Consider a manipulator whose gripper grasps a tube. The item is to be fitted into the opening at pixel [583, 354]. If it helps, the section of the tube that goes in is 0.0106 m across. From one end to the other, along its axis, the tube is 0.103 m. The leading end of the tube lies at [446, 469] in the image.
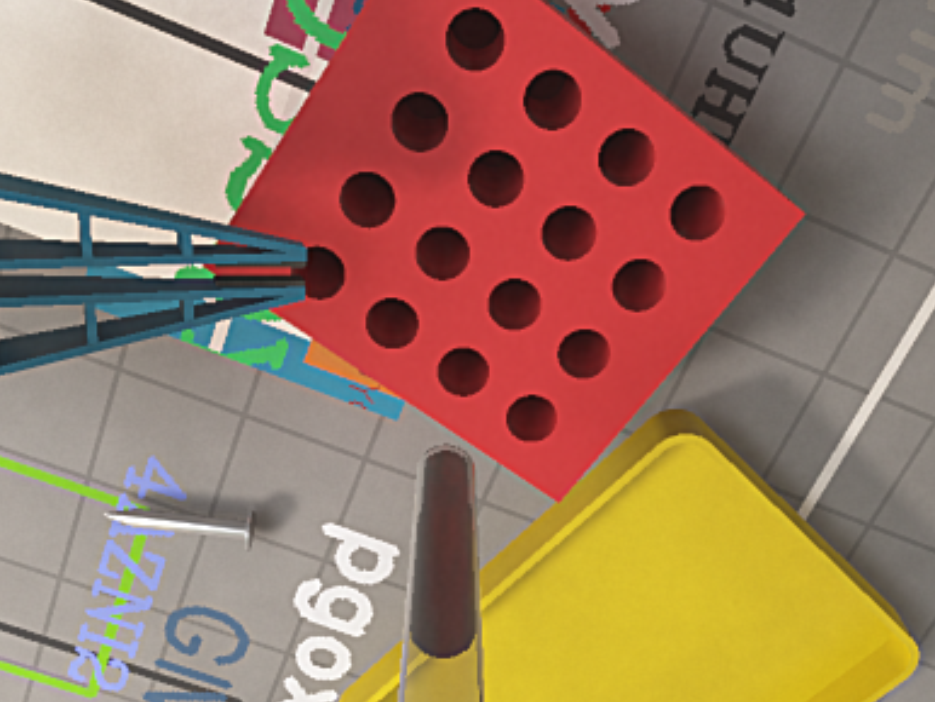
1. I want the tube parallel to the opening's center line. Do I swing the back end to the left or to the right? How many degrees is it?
1 degree left
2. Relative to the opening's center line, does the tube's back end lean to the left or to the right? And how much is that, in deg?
1 degree right
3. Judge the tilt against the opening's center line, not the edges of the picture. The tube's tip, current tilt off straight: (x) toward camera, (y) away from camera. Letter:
y
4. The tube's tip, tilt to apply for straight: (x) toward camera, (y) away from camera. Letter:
x
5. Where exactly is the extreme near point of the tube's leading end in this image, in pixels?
[443, 445]
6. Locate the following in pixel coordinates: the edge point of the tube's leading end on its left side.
[420, 472]
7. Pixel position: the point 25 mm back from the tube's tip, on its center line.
[445, 529]
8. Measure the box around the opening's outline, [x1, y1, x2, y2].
[557, 328, 610, 378]
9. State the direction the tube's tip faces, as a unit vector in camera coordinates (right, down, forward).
[-0.01, -0.42, 0.91]
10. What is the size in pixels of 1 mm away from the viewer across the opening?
4.2
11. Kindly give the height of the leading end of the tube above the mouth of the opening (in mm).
61.4
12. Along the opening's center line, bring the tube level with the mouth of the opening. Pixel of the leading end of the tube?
[453, 355]
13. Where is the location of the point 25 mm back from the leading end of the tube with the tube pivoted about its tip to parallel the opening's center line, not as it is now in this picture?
[442, 535]
